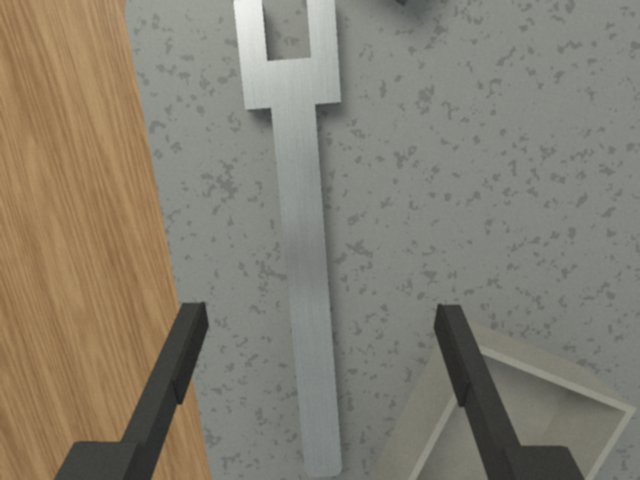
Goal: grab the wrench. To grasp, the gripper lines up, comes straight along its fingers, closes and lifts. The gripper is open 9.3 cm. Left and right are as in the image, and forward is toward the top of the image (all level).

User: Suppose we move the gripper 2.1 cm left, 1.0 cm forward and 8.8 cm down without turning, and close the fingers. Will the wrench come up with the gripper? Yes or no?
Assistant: Yes
